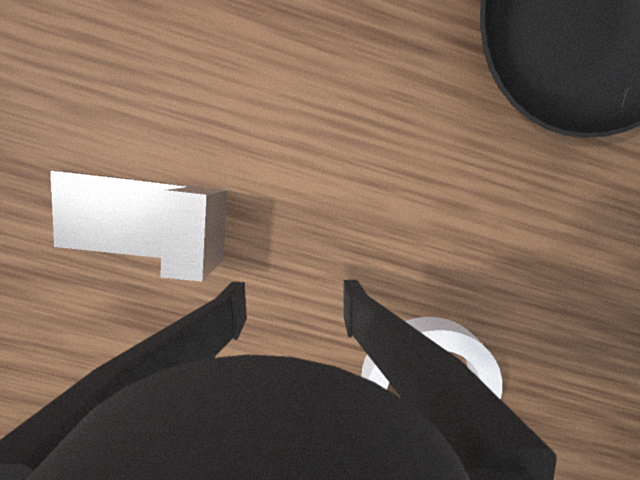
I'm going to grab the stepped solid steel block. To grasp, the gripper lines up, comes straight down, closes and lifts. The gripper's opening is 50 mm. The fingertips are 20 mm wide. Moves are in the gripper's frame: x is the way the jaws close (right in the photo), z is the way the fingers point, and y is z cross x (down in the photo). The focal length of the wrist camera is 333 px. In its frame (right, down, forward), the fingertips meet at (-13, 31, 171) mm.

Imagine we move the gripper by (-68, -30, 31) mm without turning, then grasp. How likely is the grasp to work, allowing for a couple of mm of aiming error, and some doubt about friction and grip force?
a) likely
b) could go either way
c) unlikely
c

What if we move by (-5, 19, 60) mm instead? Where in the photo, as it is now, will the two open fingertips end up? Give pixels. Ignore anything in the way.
(257, 293) and (328, 292)

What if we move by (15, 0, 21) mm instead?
(279, 285) and (366, 284)

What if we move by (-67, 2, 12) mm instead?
(126, 298) and (218, 296)

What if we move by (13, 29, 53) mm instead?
(283, 310) and (355, 309)
